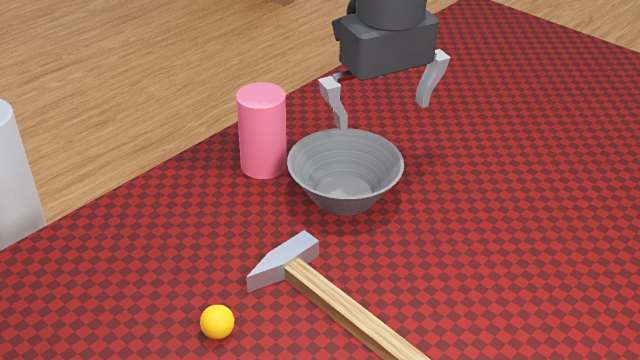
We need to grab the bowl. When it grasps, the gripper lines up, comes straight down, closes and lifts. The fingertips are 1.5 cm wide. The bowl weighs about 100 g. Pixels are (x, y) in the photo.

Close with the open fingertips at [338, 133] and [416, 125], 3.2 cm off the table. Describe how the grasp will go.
The fingers miss it, and close on air.
